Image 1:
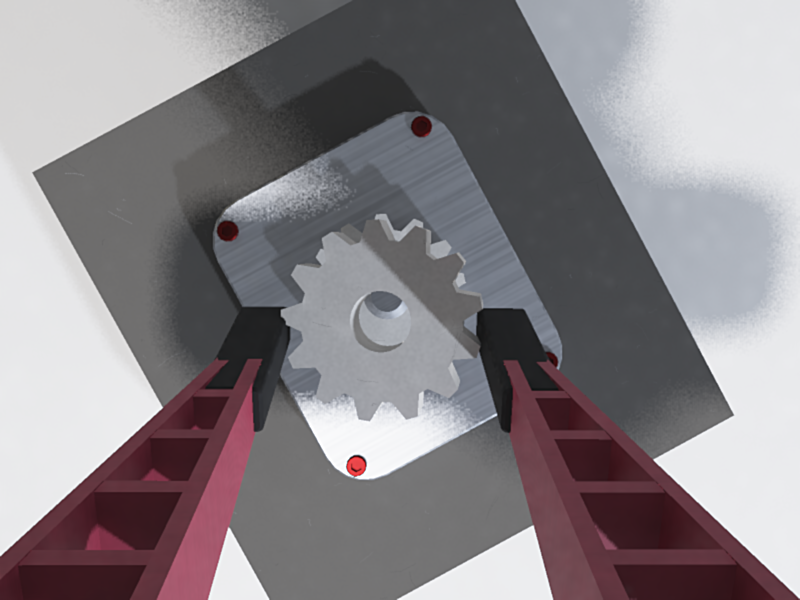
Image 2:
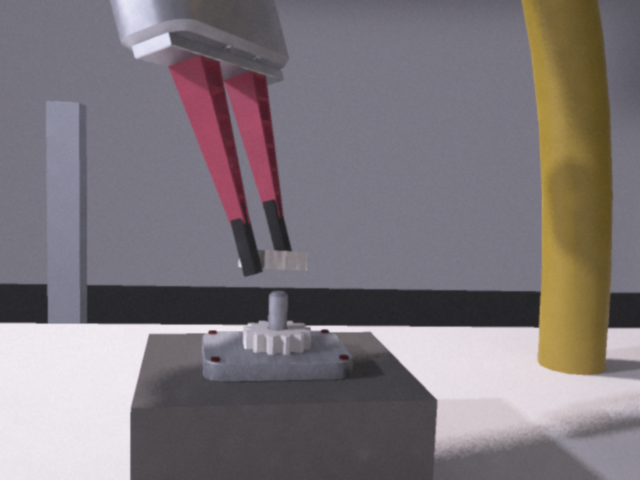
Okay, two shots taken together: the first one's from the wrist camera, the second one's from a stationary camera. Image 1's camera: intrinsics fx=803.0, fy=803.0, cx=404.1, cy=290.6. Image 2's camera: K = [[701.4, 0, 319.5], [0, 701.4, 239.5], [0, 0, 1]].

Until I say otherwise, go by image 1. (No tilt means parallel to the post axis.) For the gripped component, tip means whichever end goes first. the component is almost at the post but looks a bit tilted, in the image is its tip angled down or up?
its tip is angled up.
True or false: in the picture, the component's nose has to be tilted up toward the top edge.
False
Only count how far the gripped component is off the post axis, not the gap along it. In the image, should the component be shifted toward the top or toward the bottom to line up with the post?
Toward the top
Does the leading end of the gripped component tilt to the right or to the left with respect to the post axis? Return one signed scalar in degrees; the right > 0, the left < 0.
8.2
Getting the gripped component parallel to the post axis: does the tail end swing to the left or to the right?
Right
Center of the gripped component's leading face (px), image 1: [387, 316]
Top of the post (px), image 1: [387, 296]
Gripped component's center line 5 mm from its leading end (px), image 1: [383, 319]
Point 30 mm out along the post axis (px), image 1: [387, 301]
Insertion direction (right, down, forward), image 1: [-0.03, -0.02, 1.00]
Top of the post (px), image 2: [278, 292]
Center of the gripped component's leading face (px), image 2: [272, 268]
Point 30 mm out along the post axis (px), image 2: [280, 232]
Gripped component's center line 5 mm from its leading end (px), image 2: [273, 258]
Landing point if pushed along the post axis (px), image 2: [272, 291]
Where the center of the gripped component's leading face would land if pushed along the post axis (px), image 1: [387, 313]
